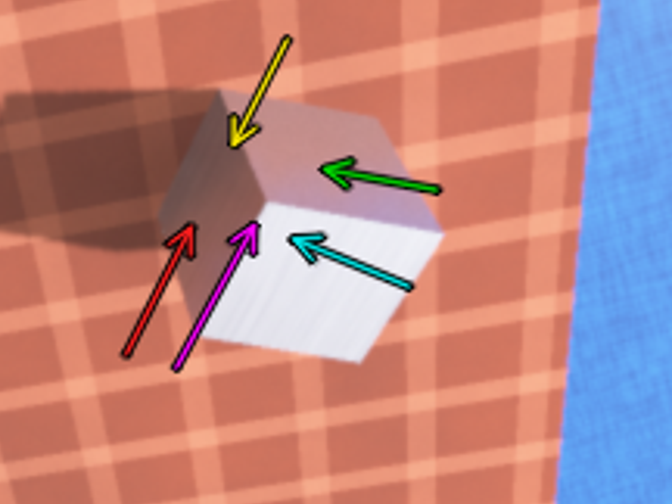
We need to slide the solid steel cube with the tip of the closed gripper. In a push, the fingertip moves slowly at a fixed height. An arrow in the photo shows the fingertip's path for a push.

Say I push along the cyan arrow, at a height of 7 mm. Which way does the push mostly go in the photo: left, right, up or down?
left

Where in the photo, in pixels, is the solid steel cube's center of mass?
[288, 223]

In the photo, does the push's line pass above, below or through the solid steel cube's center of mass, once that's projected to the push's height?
Below it

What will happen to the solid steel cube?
It slides, and turns clockwise by about 20° (seen from above).
